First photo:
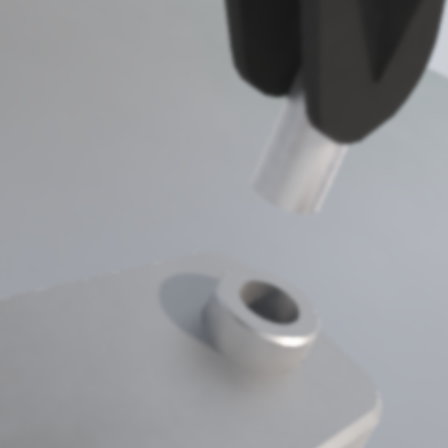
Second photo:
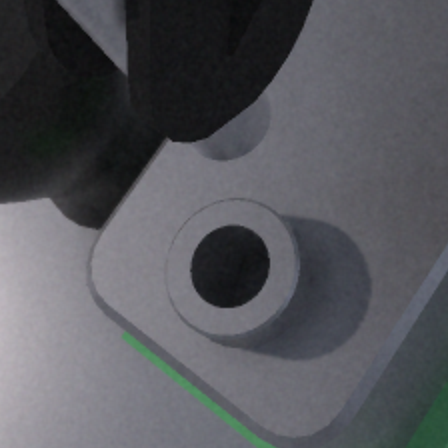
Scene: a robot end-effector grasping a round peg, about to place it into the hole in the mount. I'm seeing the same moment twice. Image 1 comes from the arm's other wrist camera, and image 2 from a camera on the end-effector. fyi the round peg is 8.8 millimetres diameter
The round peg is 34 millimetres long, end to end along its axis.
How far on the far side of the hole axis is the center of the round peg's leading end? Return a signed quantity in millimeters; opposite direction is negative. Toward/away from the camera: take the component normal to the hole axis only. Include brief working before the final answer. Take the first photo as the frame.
The first photo: tip at (285, 193), hole at (269, 302)
The second photo: tip at (226, 116), hole at (229, 265)
Let g be the gap along the axis, d the offset away from the first photo's camera, and s the offset to the right in the first photo
s ≈ -4.6 mm
In the first photo it looks 11.7 mm out along the axis: 0.86 g + 0.5 d + 0.01 s = 11.7
In the second photo it looks -11.0 mm across the axis (down is positive): 0.87 d + 0.49 s = -11.0
Solving: g = 19.5 mm, d = -10.1 mm
Answer: -10.1
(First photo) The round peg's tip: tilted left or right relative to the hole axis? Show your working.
Tip at (285, 193)
10 mm back along its center line: (318, 121)
If it were straight, that would be at (321, 122)
The difference has a component of 4.0 px left
At about 8.48 px/mm, that's 4.0 / 8.48 = 0.5 mm
Its rear end leans asin(0.5 / 10) = 3° that way, so its tip points right
Answer: Right
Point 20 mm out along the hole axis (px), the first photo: (333, 180)
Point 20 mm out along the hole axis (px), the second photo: (161, 213)
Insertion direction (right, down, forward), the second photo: [0.32, 0.43, 0.84]
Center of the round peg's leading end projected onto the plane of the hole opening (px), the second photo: (282, 179)
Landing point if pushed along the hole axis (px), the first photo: (219, 323)
